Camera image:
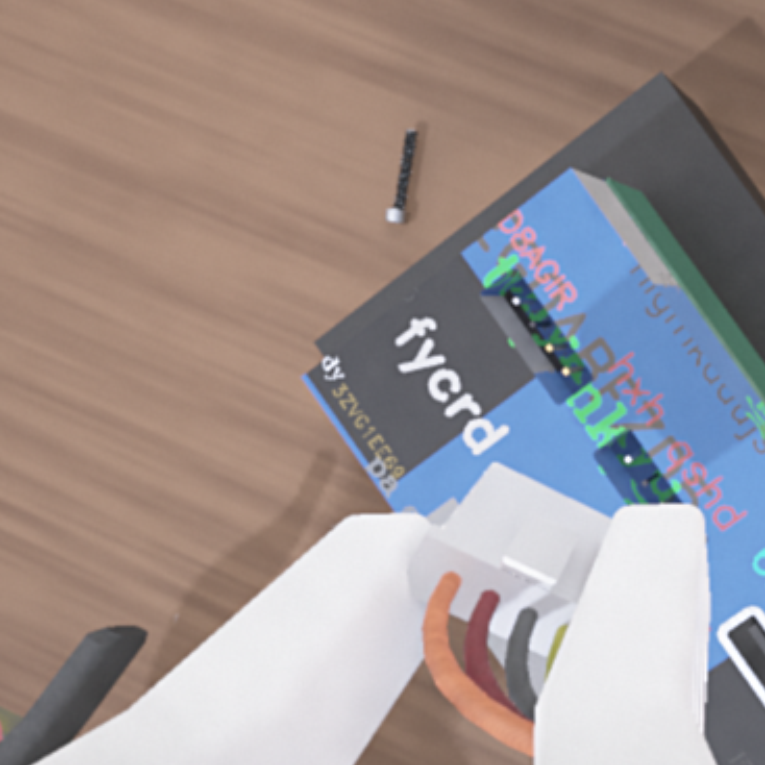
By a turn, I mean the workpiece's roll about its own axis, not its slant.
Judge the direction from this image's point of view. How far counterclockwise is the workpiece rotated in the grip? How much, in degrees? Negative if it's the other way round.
-32
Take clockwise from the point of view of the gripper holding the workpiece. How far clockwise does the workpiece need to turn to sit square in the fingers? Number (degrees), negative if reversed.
-32
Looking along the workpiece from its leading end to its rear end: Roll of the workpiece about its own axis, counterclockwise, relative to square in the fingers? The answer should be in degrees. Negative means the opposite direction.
+32
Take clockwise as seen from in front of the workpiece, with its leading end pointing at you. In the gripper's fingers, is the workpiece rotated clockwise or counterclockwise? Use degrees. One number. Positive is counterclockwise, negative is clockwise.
+32
